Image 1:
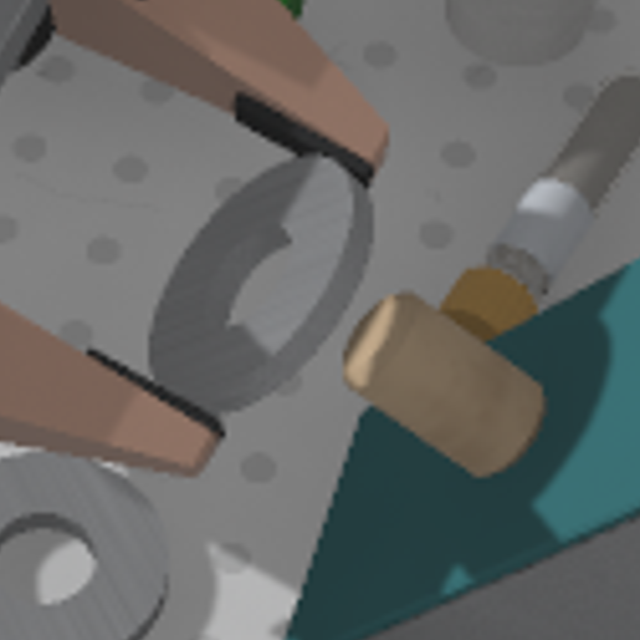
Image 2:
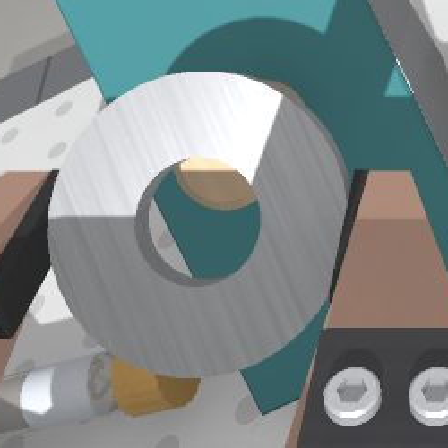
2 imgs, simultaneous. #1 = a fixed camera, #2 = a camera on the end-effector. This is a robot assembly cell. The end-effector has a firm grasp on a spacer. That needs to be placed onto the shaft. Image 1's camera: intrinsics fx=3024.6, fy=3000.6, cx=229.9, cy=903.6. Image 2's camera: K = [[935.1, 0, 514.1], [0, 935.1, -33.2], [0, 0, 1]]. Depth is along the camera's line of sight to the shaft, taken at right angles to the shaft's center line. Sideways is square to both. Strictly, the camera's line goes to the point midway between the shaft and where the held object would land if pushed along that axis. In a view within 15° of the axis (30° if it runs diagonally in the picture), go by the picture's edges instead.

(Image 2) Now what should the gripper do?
Swing the spacer's back end 10 degrees toward the bottom of the picture, pivoting on its leading end. Move the spacer 3 mm left and 4 mm toward the top of the picture. Then push it straight on.
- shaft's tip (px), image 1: (370, 333)
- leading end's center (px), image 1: (271, 294)
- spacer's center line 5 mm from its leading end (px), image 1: (248, 277)
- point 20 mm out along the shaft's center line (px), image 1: (268, 260)
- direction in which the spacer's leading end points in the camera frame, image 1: [0.70, 0.42, 0.58]
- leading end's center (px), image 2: (209, 216)
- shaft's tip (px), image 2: (220, 162)
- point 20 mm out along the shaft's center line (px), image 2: (176, 199)
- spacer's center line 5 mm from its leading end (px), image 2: (198, 221)
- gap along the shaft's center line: 16 mm
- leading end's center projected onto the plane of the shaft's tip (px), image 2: (240, 186)
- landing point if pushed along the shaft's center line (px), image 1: (349, 349)

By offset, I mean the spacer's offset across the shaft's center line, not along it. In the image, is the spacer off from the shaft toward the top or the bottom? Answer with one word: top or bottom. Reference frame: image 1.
bottom

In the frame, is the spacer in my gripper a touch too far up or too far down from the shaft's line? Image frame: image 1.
down
